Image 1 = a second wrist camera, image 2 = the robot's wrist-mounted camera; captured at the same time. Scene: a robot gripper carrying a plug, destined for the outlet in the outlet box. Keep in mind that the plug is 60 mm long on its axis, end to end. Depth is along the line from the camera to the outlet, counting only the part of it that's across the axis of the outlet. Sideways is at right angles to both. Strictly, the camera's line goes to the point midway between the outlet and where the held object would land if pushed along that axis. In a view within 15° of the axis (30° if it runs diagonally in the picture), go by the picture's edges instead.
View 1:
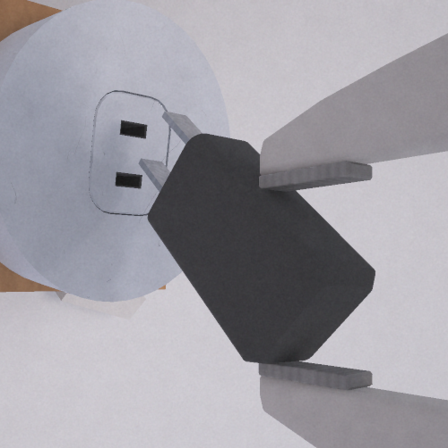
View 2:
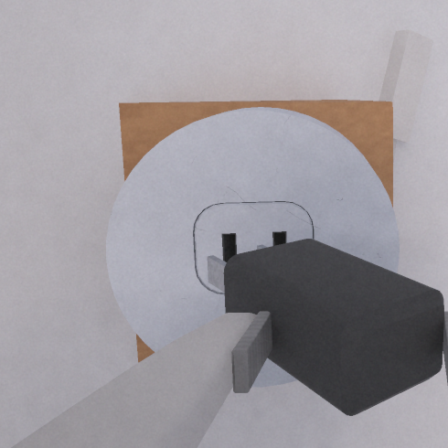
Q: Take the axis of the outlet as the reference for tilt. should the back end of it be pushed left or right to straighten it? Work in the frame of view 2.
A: left
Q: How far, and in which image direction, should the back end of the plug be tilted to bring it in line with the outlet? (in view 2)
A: 33° to the left
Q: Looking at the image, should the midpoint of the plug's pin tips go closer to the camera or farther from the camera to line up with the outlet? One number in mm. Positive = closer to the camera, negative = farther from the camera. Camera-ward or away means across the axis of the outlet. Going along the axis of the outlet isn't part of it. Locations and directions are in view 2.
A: 1.7
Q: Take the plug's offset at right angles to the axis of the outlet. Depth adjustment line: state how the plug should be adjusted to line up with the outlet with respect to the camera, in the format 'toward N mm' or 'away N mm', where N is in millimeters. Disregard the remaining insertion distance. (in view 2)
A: toward 1.7 mm
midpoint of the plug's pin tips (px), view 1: (161, 139)
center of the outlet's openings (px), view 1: (131, 155)
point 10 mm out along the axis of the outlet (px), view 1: (156, 154)
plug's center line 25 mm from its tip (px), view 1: (214, 203)
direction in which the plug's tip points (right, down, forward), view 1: [-0.35, -0.68, 0.64]
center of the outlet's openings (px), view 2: (254, 248)
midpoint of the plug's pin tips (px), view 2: (235, 262)
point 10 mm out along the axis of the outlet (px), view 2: (250, 259)
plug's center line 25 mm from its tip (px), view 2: (292, 293)
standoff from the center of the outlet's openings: 11.4 mm
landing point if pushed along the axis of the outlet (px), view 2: (240, 249)
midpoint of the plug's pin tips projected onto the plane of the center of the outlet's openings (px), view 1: (131, 140)
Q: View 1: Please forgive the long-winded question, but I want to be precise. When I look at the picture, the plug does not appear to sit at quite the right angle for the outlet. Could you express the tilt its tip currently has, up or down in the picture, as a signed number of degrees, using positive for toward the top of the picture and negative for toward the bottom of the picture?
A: +33°
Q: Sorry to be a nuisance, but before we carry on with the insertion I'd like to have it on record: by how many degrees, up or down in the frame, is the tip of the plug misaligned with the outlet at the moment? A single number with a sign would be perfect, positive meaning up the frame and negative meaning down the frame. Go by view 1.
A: +33°
